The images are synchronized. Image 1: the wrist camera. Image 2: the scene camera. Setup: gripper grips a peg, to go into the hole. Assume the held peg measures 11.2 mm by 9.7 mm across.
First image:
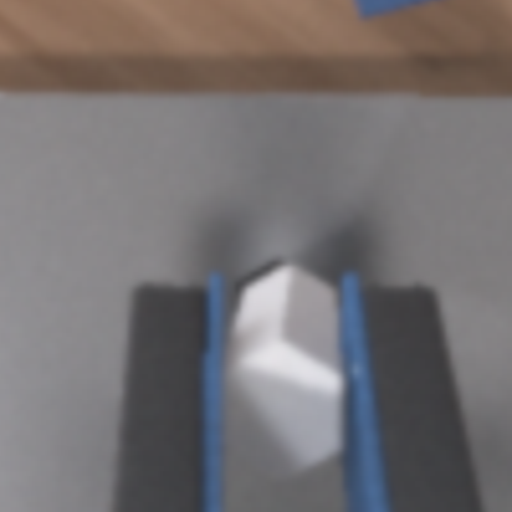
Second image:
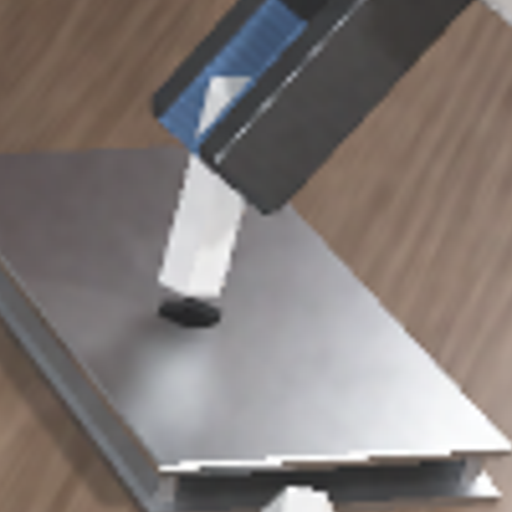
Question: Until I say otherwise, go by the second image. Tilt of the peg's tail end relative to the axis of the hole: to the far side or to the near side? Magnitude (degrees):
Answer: 0°
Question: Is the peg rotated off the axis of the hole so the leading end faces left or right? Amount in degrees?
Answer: 3° left
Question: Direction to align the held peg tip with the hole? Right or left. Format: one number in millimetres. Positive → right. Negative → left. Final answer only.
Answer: 0.8
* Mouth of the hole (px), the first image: [278, 308]
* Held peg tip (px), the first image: [290, 315]
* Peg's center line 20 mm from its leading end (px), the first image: [285, 364]
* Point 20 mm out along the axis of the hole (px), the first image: [276, 345]
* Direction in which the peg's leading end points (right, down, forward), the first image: [0.10, 0.05, 0.99]
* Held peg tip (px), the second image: [191, 280]
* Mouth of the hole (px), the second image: [189, 312]
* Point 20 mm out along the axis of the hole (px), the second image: [212, 200]
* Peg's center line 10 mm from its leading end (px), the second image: [205, 225]
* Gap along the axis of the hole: 5.0 mm
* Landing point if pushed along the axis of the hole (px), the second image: [185, 308]
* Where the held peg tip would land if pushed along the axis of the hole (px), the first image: [290, 307]
